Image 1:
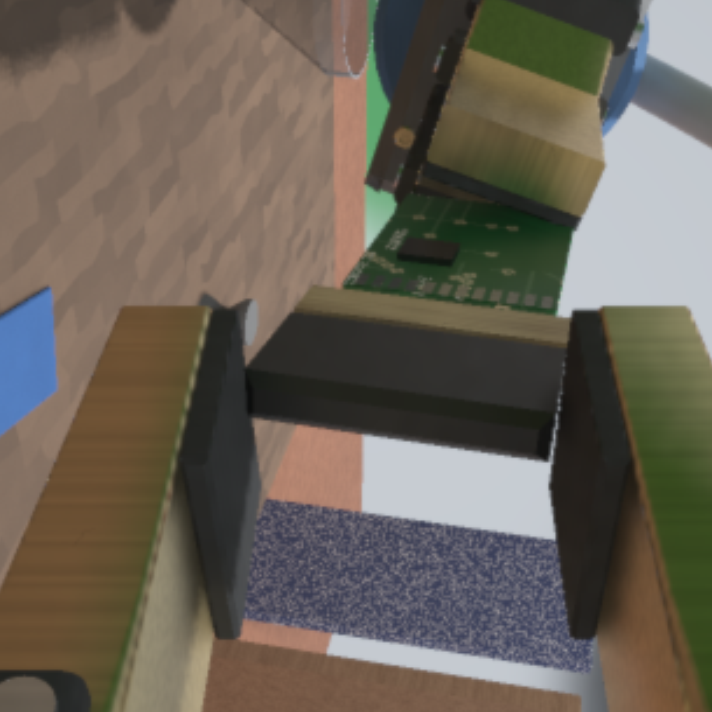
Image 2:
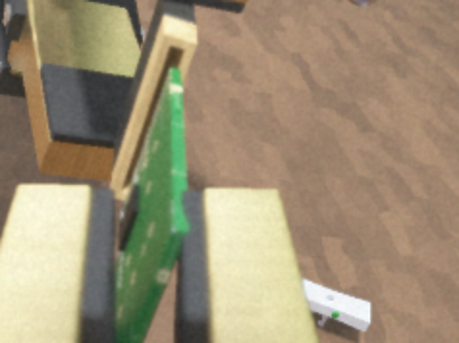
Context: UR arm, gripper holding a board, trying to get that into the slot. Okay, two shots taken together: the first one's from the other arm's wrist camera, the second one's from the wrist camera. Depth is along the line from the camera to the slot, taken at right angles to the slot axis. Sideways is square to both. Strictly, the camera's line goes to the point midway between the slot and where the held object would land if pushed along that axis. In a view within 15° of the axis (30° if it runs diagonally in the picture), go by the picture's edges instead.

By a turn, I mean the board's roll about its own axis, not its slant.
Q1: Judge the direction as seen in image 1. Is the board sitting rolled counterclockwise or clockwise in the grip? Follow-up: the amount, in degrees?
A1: counterclockwise, 16°
